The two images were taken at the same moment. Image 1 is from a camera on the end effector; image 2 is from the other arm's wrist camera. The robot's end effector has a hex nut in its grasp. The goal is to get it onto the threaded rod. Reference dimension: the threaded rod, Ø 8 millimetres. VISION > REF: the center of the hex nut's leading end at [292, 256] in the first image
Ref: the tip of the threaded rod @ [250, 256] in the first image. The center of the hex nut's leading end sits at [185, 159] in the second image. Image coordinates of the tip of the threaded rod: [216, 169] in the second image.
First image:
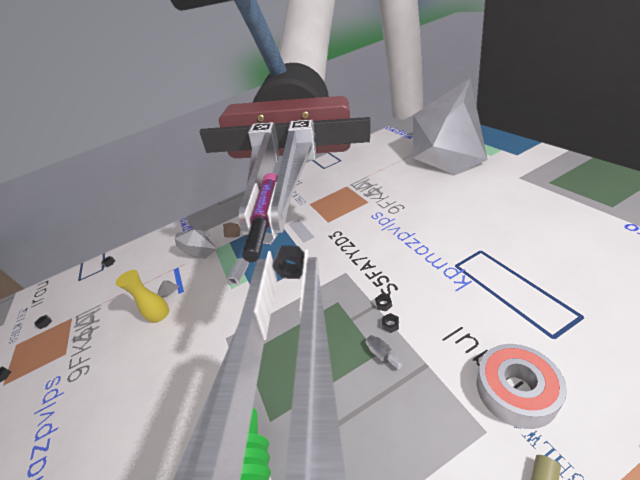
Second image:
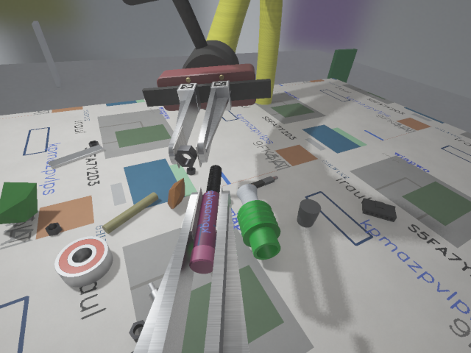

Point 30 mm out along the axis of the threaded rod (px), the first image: [235, 309]
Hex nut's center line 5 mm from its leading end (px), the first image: [289, 264]
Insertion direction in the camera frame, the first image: [0.02, -0.65, 0.76]
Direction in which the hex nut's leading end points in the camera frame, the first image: [0.13, -0.66, 0.74]
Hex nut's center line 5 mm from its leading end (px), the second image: [187, 154]
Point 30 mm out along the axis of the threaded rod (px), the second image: [219, 144]
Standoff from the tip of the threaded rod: 6.6 mm
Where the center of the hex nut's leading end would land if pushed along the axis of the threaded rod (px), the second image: [183, 165]
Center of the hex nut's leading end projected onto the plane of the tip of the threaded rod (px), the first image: [293, 246]
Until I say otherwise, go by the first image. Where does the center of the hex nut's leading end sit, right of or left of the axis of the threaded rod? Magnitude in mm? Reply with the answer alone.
Right, 17.5 mm
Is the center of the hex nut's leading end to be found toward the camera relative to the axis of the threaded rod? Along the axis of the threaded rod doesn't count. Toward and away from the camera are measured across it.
Yes
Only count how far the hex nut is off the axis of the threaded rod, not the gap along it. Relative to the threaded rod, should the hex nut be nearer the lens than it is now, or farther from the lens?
Farther
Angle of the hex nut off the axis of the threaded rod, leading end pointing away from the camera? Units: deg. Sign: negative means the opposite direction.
-2.6
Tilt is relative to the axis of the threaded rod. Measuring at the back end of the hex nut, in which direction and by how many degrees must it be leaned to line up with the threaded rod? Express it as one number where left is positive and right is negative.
-5.8°
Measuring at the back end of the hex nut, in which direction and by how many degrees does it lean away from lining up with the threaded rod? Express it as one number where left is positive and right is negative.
+5.8°
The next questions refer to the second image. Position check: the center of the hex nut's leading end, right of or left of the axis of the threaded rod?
Left
